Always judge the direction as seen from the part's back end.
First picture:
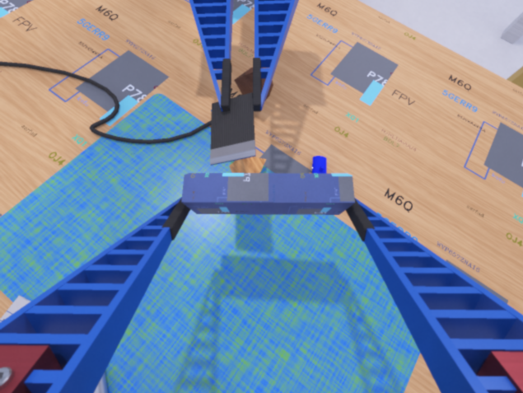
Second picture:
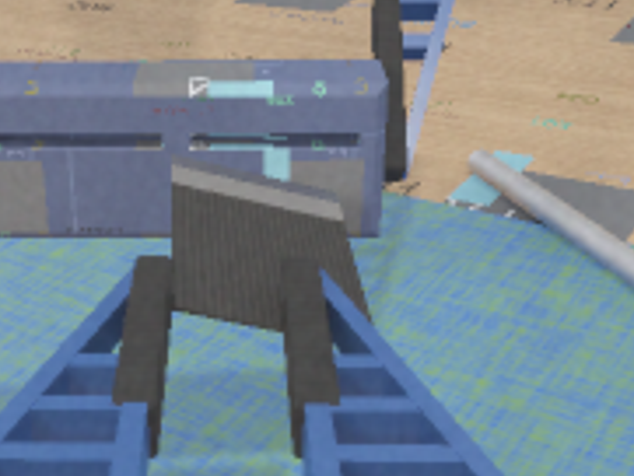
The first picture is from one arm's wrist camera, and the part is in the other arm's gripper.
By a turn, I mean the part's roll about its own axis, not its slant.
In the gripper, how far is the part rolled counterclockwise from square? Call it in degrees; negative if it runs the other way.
-15
